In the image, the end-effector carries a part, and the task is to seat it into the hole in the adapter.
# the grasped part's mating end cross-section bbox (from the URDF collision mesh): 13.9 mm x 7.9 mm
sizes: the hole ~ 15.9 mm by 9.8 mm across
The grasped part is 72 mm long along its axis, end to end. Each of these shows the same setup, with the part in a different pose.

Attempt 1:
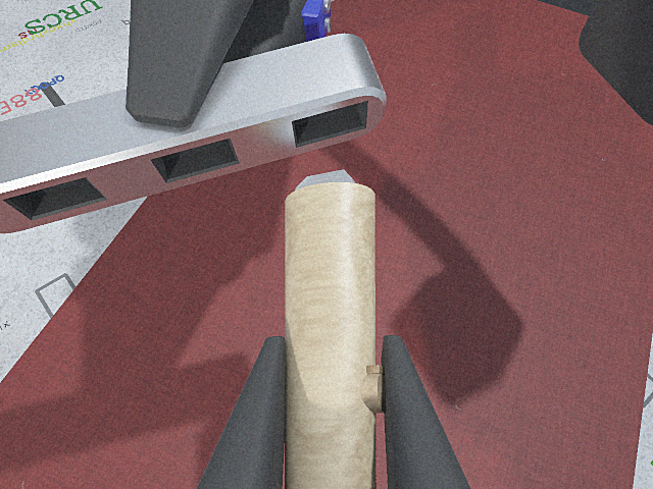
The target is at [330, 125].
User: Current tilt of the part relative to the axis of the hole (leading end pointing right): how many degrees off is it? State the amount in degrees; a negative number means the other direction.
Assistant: 16.4
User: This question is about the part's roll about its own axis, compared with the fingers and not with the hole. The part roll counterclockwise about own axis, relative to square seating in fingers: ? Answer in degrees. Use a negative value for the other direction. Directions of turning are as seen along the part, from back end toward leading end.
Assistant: 20.4
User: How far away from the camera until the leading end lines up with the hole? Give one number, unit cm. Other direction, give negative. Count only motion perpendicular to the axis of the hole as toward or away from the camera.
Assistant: -1.09
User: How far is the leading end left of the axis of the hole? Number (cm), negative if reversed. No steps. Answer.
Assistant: 0.43

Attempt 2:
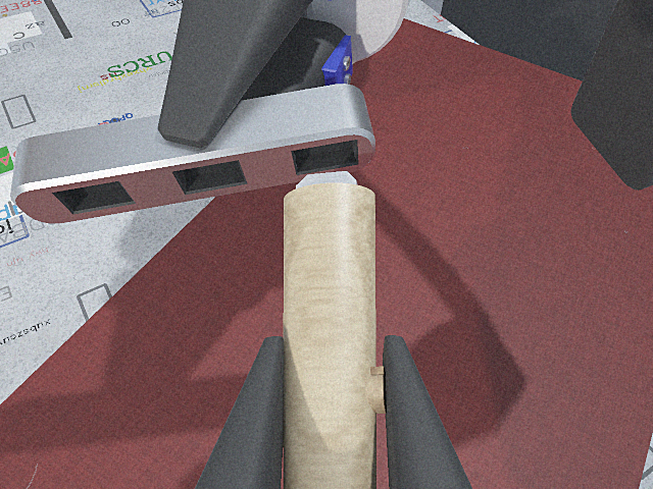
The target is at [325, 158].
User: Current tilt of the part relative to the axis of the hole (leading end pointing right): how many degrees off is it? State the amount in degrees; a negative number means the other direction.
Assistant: 9.8
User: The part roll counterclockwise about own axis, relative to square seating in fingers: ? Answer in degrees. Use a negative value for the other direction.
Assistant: 9.5
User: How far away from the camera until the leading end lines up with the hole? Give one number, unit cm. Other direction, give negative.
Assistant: 0.84
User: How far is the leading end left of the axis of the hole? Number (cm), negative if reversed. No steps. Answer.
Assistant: 0.02

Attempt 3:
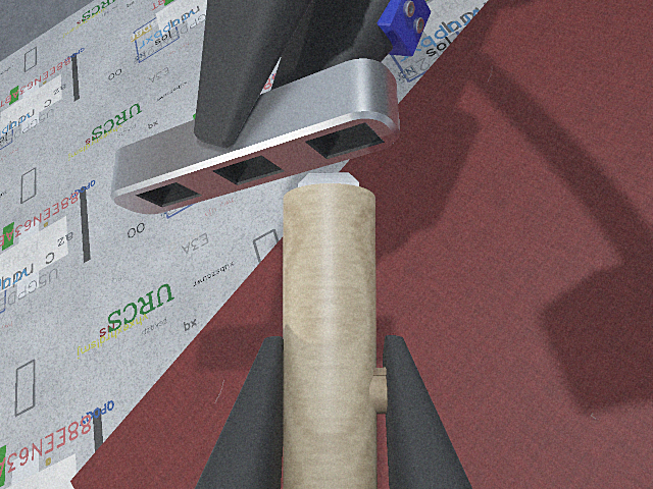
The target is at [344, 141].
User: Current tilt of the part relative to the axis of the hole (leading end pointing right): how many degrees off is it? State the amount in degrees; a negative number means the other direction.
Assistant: 0.8
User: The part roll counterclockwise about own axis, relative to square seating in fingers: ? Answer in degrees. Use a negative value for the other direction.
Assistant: 0.0
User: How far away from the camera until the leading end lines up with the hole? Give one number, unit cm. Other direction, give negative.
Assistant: 0.39
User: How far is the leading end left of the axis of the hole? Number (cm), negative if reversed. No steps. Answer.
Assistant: 0.41

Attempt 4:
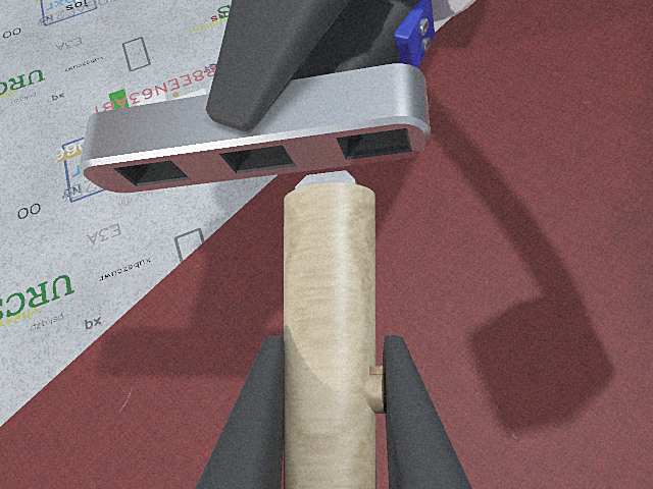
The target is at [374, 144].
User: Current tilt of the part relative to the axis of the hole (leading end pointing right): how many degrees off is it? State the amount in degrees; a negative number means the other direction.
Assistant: 0.0
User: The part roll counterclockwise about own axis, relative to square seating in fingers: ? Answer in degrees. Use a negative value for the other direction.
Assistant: 12.6
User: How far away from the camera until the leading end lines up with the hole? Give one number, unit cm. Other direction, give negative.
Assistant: 0.16
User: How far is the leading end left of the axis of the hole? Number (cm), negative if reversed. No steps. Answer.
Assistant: 1.12

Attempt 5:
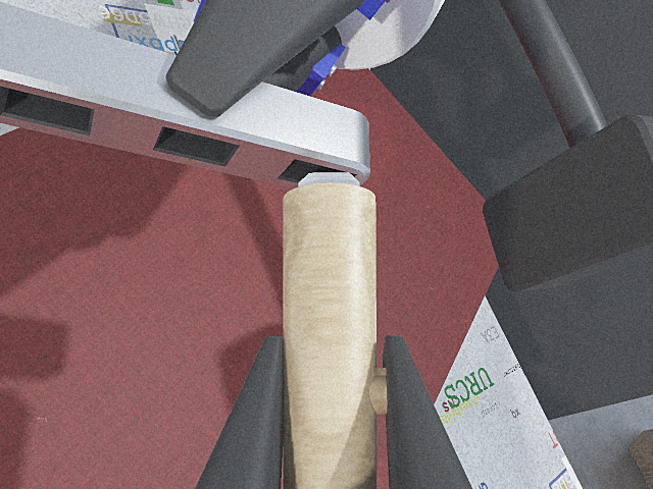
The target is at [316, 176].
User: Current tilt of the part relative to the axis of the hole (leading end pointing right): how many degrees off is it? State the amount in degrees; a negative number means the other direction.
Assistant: 0.0
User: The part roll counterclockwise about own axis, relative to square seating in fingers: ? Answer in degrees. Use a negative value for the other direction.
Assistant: 0.0
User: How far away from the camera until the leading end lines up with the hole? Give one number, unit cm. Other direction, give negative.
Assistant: 0.63
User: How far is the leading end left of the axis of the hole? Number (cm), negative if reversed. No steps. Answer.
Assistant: -0.31
